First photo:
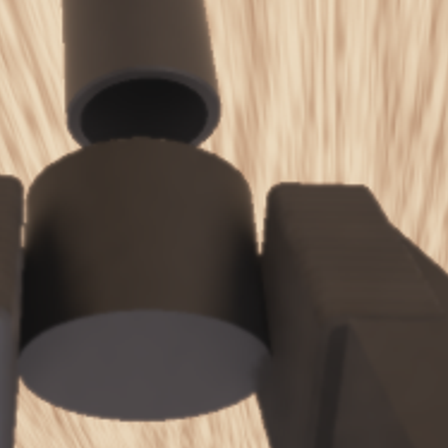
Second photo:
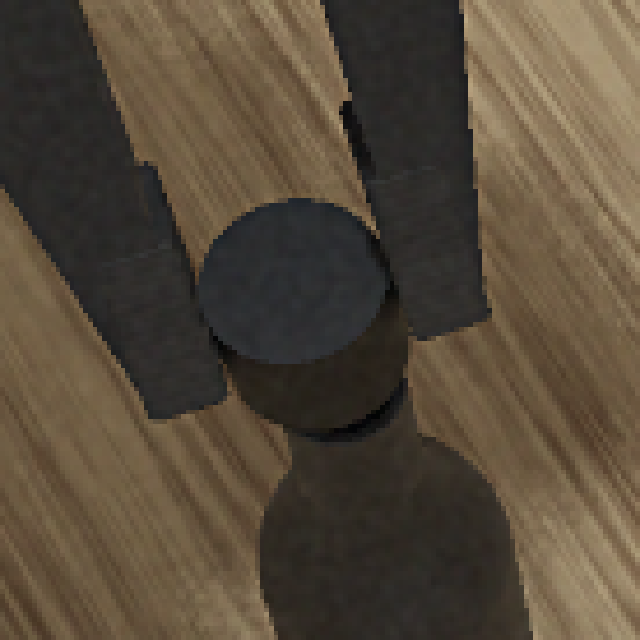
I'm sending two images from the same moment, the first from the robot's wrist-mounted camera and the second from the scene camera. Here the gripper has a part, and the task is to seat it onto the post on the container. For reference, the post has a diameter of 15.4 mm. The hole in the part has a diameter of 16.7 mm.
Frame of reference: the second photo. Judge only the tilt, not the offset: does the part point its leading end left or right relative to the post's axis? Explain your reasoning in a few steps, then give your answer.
Leading end at (319, 351)
10 mm back along its center line: (303, 307)
If it were straight, that would be at (306, 305)
The difference has a component of 3.9 px left
At about 9.15 px/mm, that's 3.9 / 9.15 = 0.4 mm
Its rear end leans asin(0.4 / 10) = 2° that way, so its leading end points right
Final answer: right
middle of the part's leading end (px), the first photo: (138, 203)
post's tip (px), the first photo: (143, 119)
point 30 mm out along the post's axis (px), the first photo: (173, 419)
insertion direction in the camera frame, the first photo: [-0.03, -0.74, 0.68]
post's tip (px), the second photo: (340, 387)
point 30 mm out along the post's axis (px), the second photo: (303, 250)
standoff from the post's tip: 9.6 mm
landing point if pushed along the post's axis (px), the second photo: (330, 392)
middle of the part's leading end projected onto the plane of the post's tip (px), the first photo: (131, 122)
